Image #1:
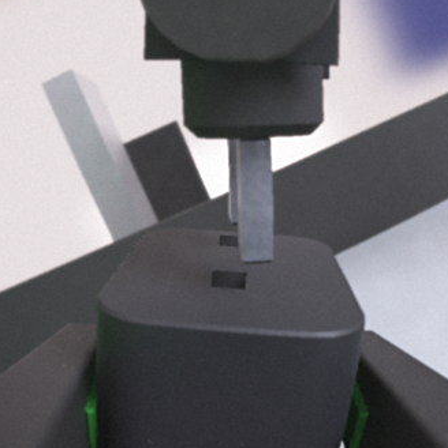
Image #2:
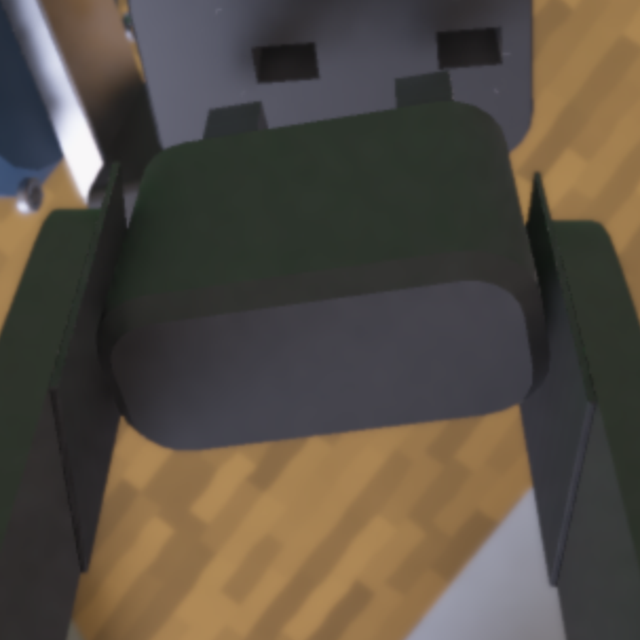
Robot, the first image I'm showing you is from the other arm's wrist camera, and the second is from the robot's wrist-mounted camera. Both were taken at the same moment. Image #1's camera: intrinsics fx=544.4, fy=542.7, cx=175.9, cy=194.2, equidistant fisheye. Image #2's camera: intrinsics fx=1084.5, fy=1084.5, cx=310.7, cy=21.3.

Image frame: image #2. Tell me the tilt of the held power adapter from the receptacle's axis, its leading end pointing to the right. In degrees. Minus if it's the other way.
1

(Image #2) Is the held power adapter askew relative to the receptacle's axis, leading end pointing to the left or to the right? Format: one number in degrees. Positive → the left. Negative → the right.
-1

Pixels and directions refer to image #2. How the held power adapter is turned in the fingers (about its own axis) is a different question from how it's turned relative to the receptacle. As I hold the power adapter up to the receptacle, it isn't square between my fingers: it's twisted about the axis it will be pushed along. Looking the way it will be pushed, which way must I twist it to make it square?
Clockwise

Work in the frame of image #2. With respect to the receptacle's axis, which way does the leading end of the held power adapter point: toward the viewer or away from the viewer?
away

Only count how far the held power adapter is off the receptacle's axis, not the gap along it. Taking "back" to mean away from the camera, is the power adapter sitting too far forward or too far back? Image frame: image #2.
too far back

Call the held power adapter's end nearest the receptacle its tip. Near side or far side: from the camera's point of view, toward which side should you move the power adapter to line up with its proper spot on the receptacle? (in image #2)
Near side

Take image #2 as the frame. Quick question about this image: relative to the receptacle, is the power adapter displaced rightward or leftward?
It's displaced leftward.

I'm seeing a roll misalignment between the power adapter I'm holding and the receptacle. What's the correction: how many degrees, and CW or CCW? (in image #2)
6° CW
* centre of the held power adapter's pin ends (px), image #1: (247, 237)
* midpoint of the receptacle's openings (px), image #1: (231, 258)
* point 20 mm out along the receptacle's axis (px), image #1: (239, 138)
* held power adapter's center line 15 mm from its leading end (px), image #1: (245, 140)
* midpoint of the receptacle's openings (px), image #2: (377, 55)
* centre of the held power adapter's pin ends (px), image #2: (330, 102)
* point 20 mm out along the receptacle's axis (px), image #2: (382, 164)
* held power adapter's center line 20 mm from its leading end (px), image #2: (326, 206)
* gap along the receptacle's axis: 0.53 cm
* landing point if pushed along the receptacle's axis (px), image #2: (331, 75)
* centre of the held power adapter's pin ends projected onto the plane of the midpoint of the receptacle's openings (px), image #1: (245, 269)
